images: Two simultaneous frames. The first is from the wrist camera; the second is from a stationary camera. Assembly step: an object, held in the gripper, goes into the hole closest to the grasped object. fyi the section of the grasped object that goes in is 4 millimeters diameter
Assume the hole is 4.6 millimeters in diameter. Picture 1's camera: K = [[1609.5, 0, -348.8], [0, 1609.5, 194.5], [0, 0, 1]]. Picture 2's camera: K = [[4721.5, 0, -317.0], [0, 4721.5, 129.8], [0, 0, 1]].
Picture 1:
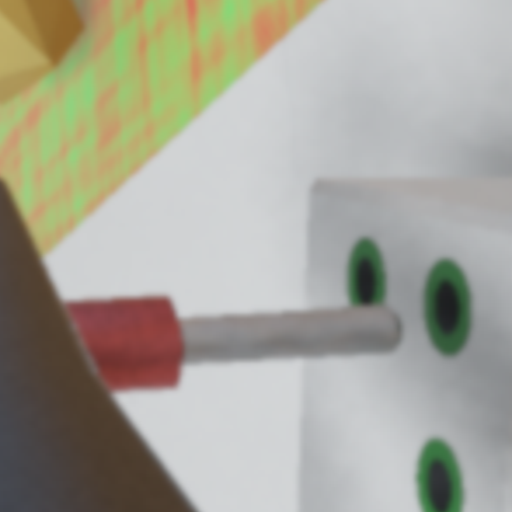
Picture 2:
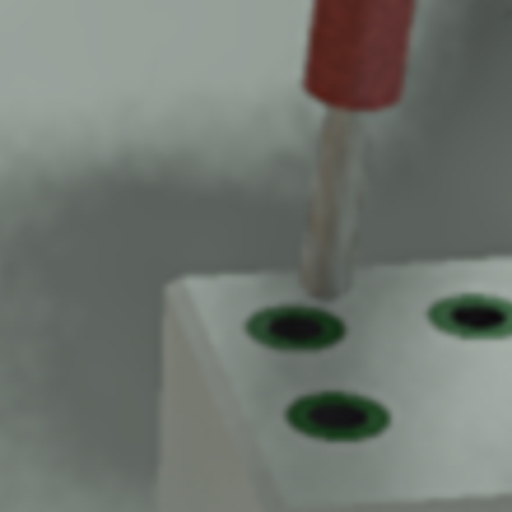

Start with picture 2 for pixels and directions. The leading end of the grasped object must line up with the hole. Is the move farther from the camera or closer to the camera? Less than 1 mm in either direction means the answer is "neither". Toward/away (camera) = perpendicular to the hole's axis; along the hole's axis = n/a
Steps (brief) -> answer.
Picture 2: tip at [323, 291], hole at [295, 328]
Picture 1: tip at [395, 329], hole at [447, 307]
Let g be the gap along the axis, d the offset away from picture 2's camera, and s the offset to the right in picture 2
s ≈ 2.1 mm
In picture 2 it looks 3.0 mm out along the axis: 0.89 g + 0.46 d = 3.0
In picture 1 it looks 3.8 mm out along the axis: 0.9 g - 0.41 d + 0.17 s = 3.8
Solving: g = 3.6 mm, d = -0.5 mm
Answer: neither
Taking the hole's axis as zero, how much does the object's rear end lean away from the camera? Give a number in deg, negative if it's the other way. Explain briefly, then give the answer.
Tip at [323, 291]
20 mm back along its center line: [355, 64]
If it were straight, that would be at [334, 58]
The difference has a component of 4.0 px closer to the camera
At about 5.31 px/mm, that's 4.0 / 5.31 = 0.8 mm
Its rear end leans asin(0.8 / 20) = 2° that way, so its tip points farther from the camera
Answer: -2
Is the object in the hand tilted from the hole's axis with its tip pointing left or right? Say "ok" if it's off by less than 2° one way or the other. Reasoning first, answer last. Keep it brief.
Tip at [323, 291]
20 mm back along its center line: [355, 64]
If it were straight, that would be at [334, 58]
The difference has a component of 20.9 px right
At about 13.17 px/mm, that's 20.9 / 13.17 = 1.6 mm
Its rear end leans asin(1.6 / 20) = 5° that way, so its tip points left
Answer: Left
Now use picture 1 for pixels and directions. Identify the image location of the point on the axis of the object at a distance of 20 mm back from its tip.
[145, 343]
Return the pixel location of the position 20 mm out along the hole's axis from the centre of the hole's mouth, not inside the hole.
[198, 307]
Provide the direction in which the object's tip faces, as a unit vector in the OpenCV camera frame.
[1.00, -0.06, -0.06]
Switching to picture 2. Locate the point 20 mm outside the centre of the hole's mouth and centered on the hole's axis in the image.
[305, 98]
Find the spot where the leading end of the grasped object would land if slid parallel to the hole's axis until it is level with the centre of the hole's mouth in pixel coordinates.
[321, 332]
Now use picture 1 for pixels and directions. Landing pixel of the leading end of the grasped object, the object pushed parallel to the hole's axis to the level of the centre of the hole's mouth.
[440, 329]
